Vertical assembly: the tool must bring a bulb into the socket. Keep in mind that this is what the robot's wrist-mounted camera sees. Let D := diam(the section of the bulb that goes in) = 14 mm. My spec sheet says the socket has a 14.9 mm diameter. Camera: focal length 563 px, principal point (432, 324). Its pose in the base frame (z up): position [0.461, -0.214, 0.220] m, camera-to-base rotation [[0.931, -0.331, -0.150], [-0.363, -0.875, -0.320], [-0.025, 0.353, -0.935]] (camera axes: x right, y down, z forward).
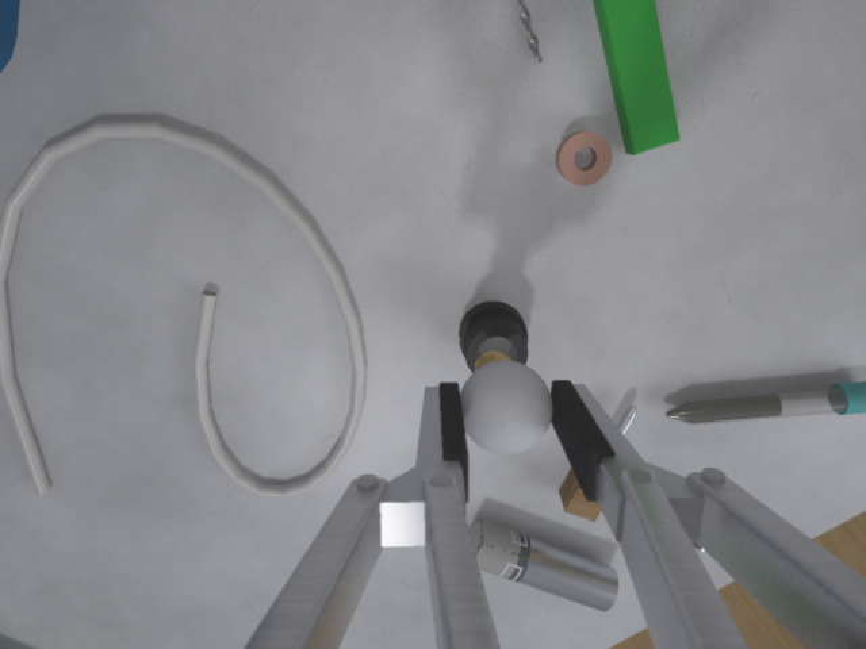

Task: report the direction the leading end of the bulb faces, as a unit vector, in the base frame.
[-0.06, -0.04, -1.00]
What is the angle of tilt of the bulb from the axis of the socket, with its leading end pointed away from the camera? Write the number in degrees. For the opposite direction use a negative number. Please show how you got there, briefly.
Leading end at (493, 368)
30 mm back along its center line: (504, 405)
If it were straight, that would be at (500, 410)
The difference has a component of 4.2 px toward the camera
At about 2.93 px/mm, that's 4.2 / 2.93 = 1.4 mm
Its tail end leans asin(1.4 / 30) = 3° that way, so its leading end points away from the camera
So: +3
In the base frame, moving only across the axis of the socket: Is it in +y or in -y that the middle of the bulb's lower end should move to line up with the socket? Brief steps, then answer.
Move right ≈ 2.1 mm, along [0.99, -0.16, 0.00]
Move away from the camera ≈ 2.3 mm, along [-0.16, -0.99, 0.00]
y: 2.1 × -0.16 + 2.3 × -0.99 = -2.6 mm
So: -y
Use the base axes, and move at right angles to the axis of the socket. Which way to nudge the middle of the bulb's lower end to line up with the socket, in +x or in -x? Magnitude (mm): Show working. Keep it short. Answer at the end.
Move right ≈ 2.1 mm, along [0.99, -0.16, 0.00]
Move away from the camera ≈ 2.3 mm, along [-0.16, -0.99, 0.00]
x: 2.1 × 0.99 + 2.3 × -0.16 = 1.7 mm
So: +x, 1.7 mm
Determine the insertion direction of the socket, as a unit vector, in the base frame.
[0.00, 0.00, -1.00]
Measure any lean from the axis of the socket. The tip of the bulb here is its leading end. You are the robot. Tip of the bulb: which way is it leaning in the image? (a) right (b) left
b
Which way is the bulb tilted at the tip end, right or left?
Left
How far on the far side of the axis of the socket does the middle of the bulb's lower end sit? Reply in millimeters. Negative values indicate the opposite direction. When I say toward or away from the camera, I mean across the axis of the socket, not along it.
-2.3
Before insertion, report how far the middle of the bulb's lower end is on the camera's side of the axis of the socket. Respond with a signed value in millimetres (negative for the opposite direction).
+2.3
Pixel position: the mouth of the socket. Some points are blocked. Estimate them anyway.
(496, 355)
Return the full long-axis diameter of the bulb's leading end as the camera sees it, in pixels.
38 px
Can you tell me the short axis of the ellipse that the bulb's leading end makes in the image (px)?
35 px
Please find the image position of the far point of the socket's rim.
(500, 372)
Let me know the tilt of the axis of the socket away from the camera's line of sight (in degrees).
24°
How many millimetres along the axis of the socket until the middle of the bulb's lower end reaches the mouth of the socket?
15.8 mm
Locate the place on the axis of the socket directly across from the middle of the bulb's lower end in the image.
(500, 373)
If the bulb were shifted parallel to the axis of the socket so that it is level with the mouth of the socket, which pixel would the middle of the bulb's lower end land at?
(490, 350)
